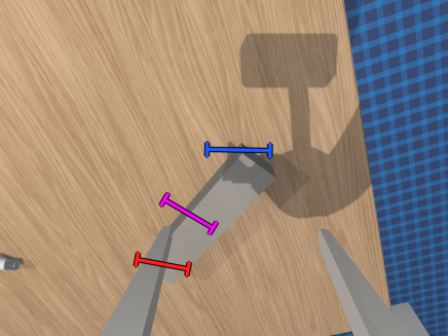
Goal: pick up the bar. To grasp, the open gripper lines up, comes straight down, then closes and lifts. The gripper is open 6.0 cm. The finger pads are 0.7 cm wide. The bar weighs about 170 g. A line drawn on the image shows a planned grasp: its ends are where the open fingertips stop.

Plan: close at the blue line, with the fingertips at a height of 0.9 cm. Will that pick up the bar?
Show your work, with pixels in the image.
Open fingertips: [207, 149] and [270, 150]
Way in: clear.
The fingers overlap it by 1.7 cm from their tips.
They meet a corner or a slope.
That's too steep for friction to hold.
Answer: No.
